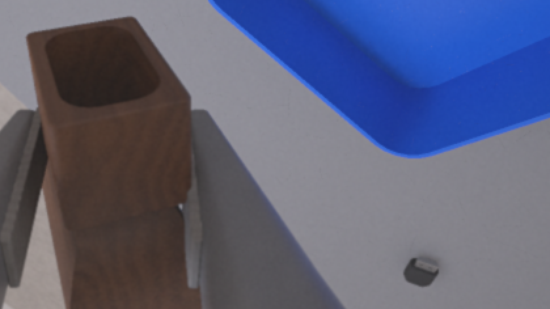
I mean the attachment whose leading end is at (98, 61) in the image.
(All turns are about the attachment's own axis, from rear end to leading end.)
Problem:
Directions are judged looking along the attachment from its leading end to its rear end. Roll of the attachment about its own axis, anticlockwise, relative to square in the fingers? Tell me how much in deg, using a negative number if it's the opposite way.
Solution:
16.4
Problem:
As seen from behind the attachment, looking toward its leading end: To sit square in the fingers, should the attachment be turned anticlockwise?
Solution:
yes
